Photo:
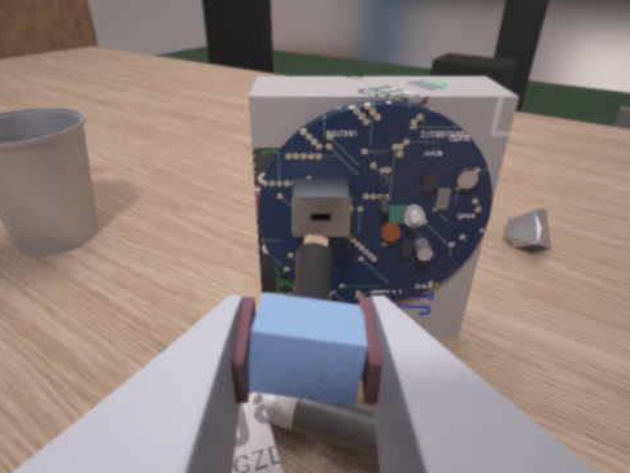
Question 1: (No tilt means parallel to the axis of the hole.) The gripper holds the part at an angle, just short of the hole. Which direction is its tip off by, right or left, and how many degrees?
Right, 2 degrees

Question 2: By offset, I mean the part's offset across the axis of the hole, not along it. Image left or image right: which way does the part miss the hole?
Image left

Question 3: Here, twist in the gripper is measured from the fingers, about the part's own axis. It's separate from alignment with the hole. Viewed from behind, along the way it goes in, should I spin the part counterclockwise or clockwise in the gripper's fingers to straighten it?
counterclockwise

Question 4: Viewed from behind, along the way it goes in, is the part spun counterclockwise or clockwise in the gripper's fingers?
clockwise

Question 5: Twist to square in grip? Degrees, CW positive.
-7°

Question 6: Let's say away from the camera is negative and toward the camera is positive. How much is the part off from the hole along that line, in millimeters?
+3.0 mm

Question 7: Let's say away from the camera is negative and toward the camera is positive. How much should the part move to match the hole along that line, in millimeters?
-3.0 mm

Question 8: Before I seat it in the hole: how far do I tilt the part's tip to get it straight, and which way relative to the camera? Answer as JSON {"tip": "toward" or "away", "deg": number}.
{"tip": "toward", "deg": 11}
